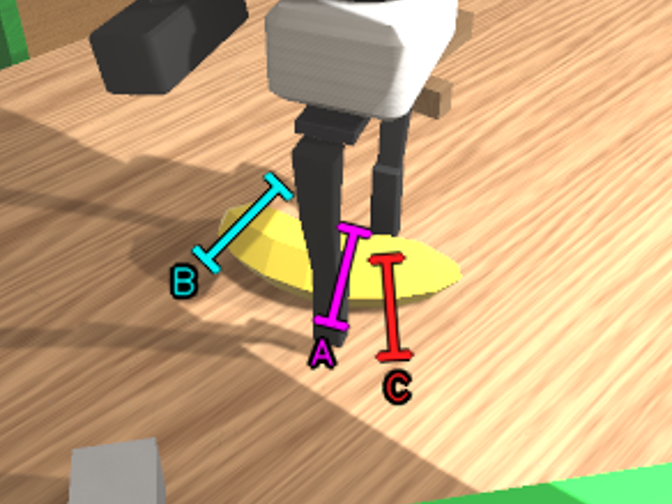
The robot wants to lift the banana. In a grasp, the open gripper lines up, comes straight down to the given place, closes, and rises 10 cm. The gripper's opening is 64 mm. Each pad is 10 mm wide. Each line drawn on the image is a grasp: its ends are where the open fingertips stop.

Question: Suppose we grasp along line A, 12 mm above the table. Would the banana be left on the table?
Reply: No
